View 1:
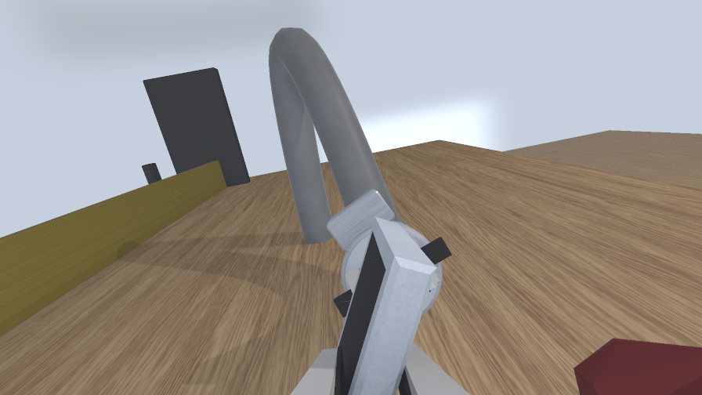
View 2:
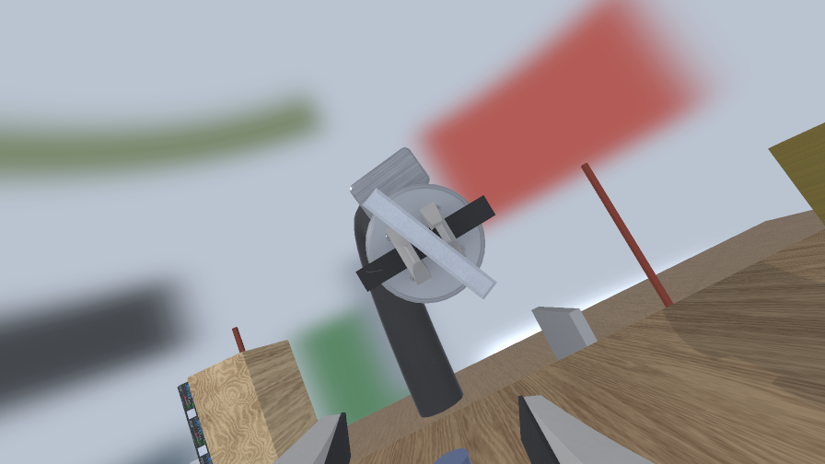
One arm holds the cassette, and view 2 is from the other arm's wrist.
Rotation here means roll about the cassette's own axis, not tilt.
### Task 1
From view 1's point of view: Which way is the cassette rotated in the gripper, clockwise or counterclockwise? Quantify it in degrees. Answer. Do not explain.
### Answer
21° clockwise
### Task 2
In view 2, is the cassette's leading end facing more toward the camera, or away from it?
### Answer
Toward
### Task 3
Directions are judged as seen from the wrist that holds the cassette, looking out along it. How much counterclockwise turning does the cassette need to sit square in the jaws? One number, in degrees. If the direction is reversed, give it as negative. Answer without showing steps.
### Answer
+21
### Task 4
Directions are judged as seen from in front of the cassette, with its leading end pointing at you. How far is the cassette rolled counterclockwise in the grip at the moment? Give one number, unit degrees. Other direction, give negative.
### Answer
+21
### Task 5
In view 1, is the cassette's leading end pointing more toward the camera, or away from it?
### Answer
Away
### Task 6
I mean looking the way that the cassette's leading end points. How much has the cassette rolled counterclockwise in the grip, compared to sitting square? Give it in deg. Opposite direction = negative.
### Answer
-21
